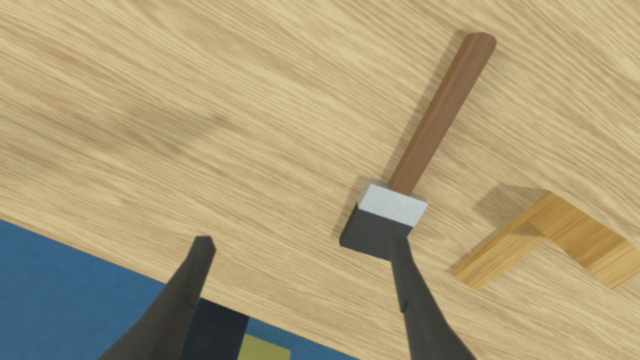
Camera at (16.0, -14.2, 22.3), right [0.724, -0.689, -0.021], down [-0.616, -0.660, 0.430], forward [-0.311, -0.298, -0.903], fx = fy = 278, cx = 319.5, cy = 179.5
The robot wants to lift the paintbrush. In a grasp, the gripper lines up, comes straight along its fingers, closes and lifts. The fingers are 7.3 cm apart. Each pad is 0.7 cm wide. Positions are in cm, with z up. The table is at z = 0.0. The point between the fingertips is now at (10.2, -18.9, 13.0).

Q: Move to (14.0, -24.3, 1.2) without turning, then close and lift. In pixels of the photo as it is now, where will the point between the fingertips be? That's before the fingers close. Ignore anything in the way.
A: (393, 165)

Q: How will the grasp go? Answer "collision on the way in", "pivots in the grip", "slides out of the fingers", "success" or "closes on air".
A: slides out of the fingers
